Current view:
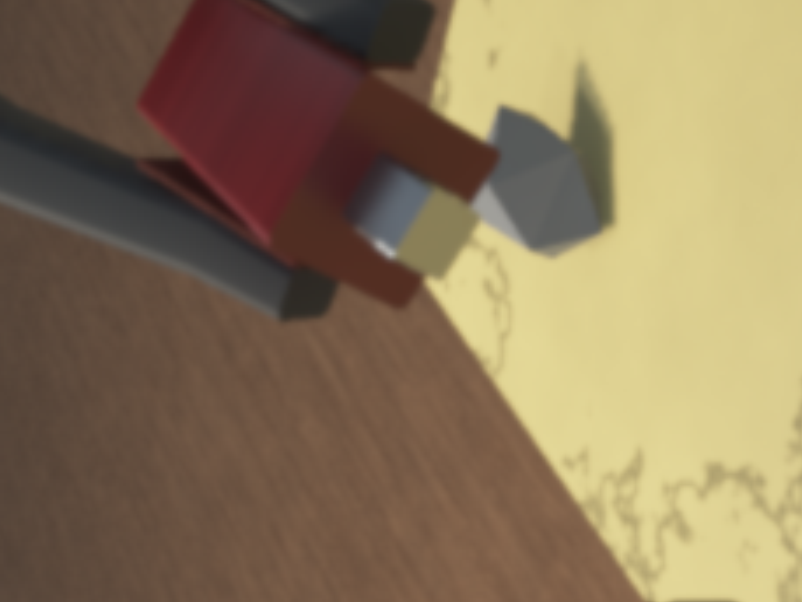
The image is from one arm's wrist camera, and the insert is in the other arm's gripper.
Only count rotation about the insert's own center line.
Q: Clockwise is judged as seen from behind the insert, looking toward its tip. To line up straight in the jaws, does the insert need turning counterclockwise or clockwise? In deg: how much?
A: Clockwise, 16°

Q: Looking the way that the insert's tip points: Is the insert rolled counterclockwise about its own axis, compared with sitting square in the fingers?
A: Yes

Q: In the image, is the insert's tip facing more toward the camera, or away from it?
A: Toward

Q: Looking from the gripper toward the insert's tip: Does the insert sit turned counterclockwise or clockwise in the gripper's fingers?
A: Counterclockwise
